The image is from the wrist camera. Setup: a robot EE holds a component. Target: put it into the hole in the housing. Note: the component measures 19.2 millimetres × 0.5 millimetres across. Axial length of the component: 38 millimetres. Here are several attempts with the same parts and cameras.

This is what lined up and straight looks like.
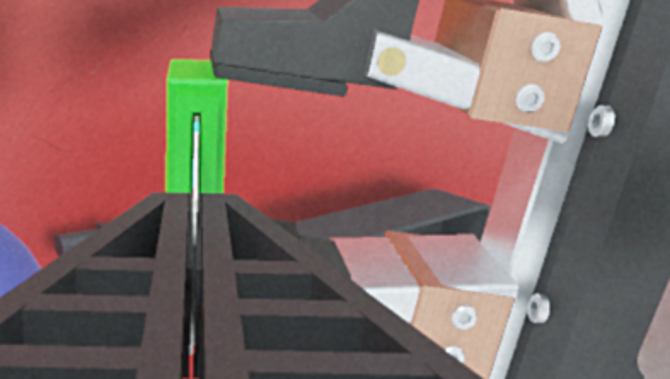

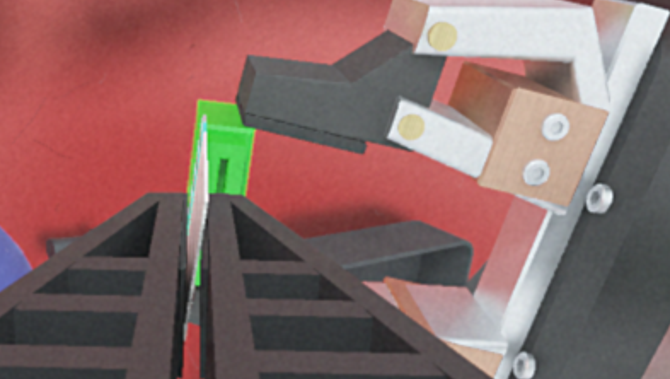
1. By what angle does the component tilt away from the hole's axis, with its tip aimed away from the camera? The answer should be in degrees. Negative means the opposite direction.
0
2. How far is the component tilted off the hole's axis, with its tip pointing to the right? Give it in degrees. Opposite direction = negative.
0
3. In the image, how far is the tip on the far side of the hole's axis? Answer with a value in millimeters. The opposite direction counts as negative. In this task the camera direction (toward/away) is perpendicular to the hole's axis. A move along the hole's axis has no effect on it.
-9

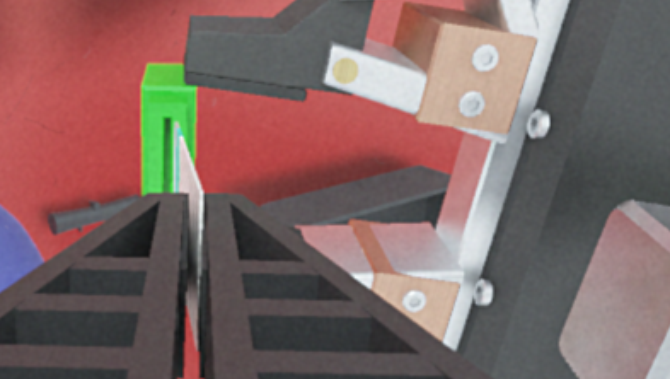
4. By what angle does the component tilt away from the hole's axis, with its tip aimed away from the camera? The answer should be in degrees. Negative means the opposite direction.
+5
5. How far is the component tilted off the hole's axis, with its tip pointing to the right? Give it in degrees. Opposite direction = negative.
-5
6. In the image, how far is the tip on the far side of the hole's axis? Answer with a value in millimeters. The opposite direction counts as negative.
-3
